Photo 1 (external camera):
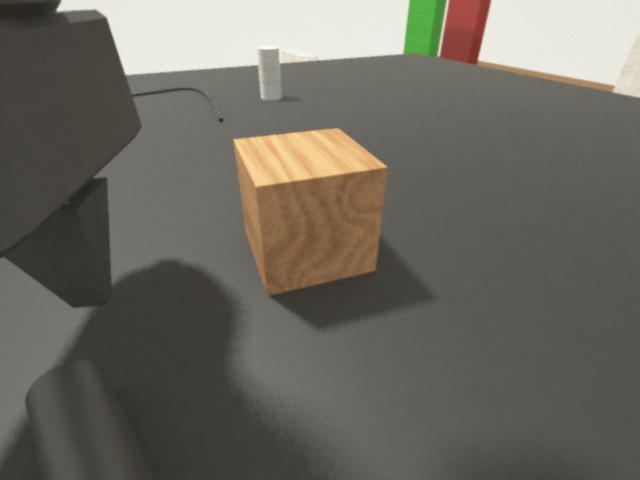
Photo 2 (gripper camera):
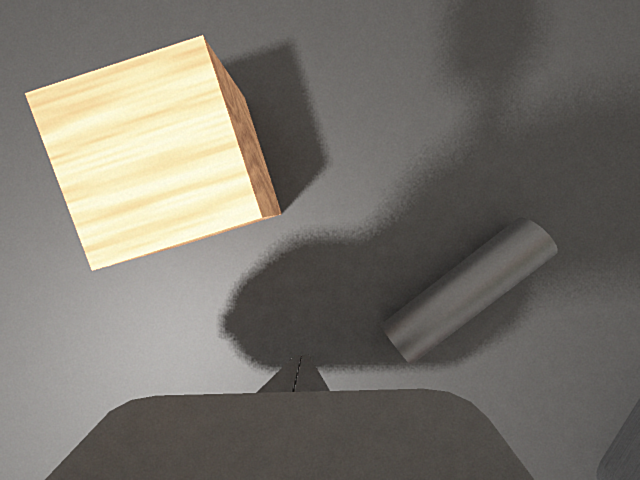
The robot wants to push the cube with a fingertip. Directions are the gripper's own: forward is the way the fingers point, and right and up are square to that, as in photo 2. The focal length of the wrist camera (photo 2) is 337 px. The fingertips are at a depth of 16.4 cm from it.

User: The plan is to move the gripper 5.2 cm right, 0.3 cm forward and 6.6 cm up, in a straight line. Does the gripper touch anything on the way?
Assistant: No

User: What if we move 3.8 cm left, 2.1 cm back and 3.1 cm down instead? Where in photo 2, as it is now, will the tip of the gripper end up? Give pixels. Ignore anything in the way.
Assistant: (215, 460)

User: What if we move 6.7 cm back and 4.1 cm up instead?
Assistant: (285, 353)
